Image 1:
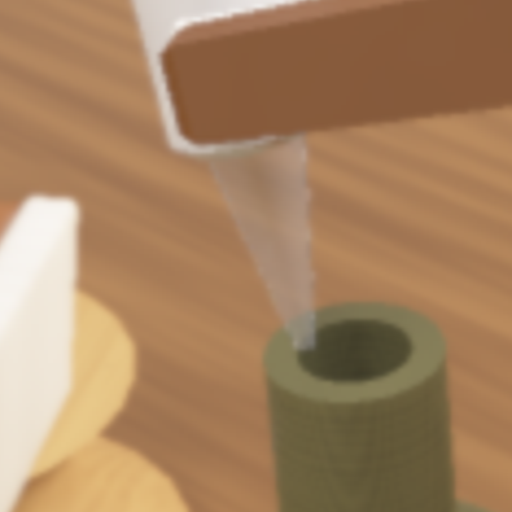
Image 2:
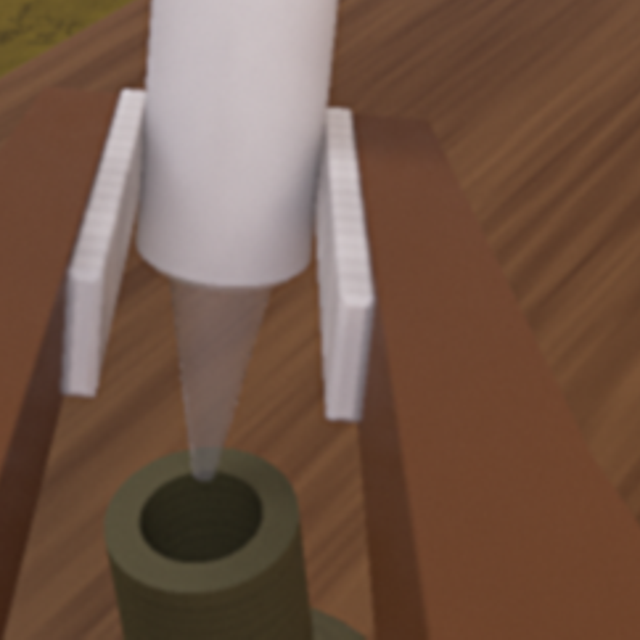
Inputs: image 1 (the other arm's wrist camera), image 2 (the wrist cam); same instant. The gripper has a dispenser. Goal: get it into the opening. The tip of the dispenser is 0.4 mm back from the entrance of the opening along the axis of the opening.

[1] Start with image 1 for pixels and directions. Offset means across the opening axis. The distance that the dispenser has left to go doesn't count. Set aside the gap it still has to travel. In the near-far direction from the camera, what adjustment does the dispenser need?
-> Move it nearer the camera.

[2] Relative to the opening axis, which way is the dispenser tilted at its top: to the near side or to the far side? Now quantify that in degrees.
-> Far side, 12°

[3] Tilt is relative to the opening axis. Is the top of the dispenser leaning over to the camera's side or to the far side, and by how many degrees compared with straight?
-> To the far side, 12 degrees.

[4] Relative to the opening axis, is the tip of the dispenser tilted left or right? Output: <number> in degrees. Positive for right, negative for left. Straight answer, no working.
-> 8

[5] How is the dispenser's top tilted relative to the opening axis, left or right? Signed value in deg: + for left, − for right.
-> 8

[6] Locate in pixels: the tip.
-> (305, 346)

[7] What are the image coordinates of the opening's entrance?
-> (354, 350)

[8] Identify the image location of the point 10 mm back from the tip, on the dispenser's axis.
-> (278, 236)

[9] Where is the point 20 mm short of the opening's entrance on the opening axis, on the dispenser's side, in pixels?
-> (337, 142)

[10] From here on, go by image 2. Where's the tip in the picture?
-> (203, 474)

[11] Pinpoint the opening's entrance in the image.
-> (200, 515)

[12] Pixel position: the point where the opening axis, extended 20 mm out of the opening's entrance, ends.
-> (169, 309)

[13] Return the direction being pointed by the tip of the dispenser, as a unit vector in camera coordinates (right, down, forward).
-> [-0.07, 0.96, 0.28]

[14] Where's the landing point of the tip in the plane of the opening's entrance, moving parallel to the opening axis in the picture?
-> (204, 477)

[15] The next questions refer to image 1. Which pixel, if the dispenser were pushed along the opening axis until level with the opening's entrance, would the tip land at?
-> (305, 349)

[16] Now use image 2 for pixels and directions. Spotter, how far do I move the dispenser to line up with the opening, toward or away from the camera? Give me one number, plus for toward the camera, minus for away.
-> +4.1 mm

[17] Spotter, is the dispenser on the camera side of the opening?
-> No
